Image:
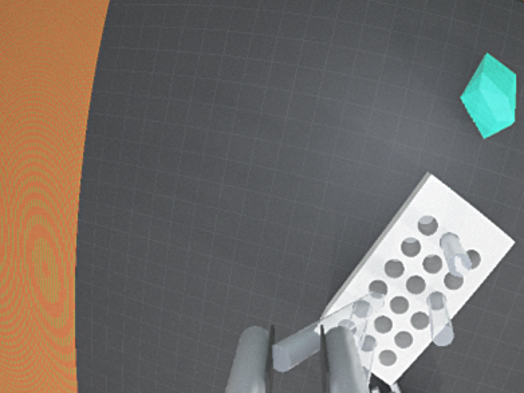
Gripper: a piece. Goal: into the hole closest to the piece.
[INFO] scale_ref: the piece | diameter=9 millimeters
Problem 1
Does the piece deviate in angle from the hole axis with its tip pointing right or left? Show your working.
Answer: Tip at (382,296)
50 mm back along its center line: (324,332)
If it were straight, that would be at (373,342)
The difference has a component of 51.5 px left
At about 2.85 px/mm, that's 51.5 / 2.85 = 18.1 mm
Its back end leans asin(18.1 / 50) = 21° that way, so its tip points right
=> Right

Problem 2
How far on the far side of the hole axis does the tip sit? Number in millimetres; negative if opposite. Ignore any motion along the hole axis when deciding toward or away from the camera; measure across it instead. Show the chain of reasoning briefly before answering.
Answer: Tip at (382,296), hole at (378,289)
Gap along the axis ≈ 14.5 mm
Pushed straight in, it lands at (384,287)
Its miss has a component of 3.4 px toward the camera
Scale that way ≈ 1.99 px/mm
Offset = 3.4 / 1.99 = 1.7 mm
=> -1.7

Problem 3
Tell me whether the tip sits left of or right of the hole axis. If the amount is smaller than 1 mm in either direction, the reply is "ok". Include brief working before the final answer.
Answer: Tip at (382,296), hole at (378,289)
Gap along the axis ≈ 14.5 mm
Pushed straight in, it lands at (384,287)
Its miss has a component of 5.9 px right
Scale that way ≈ 2.07 px/mm
Offset = 5.9 / 2.07 = 2.9 mm
=> Right

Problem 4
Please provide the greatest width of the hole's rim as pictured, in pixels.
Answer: 20

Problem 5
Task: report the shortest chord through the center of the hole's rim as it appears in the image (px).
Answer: 19

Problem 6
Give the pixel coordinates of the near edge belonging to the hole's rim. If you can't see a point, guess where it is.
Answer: (379,279)

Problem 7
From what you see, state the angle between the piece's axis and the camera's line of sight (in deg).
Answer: 29

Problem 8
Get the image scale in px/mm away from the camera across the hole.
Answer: 2.0

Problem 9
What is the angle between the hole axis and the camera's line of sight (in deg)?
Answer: 18

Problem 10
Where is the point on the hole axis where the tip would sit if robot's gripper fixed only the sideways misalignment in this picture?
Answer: (375,299)
